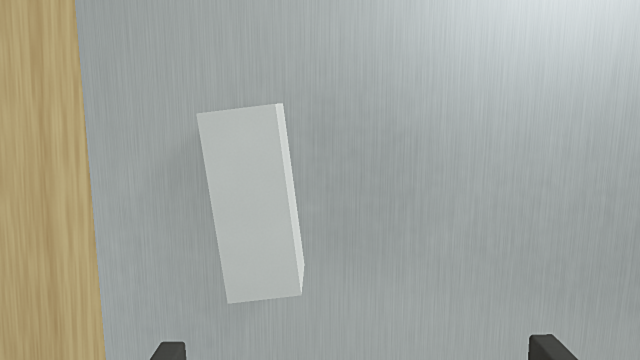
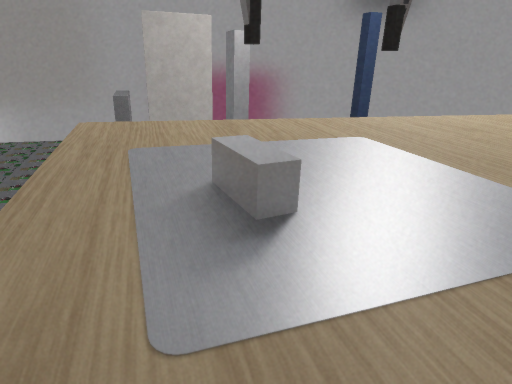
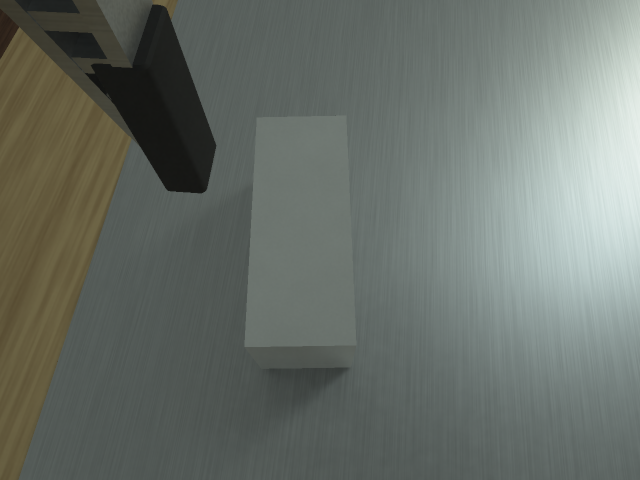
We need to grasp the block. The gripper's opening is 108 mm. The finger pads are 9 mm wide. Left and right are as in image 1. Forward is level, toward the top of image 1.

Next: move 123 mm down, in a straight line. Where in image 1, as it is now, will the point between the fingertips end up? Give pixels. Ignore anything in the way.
(340, 239)

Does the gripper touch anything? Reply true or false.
true

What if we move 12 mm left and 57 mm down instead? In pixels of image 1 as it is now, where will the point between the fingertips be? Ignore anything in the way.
(318, 283)
